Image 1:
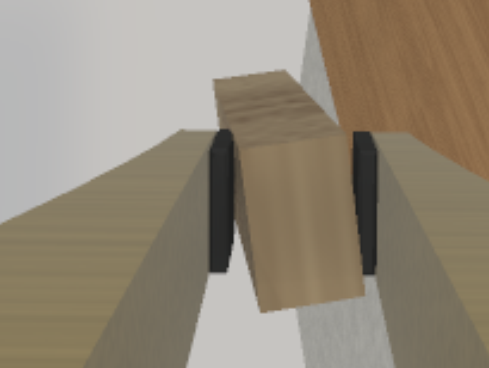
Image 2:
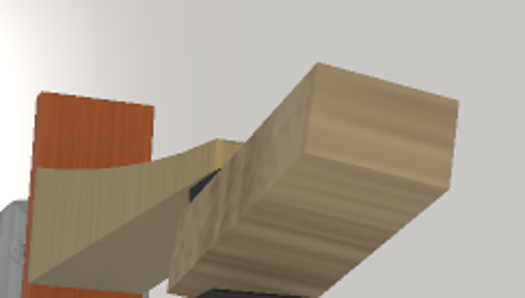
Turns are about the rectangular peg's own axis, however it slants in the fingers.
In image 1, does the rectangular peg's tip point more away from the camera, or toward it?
Away
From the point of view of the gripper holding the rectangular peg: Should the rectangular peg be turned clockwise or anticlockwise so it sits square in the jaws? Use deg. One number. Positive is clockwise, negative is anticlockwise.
8
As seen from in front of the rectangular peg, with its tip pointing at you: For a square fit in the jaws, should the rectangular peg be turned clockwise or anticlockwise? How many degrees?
Anticlockwise, 8 degrees
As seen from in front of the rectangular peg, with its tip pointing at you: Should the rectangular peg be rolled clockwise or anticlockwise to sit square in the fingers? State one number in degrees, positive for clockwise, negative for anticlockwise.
-8
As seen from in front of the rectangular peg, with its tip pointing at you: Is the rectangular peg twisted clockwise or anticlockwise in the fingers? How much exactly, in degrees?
Clockwise, 8 degrees
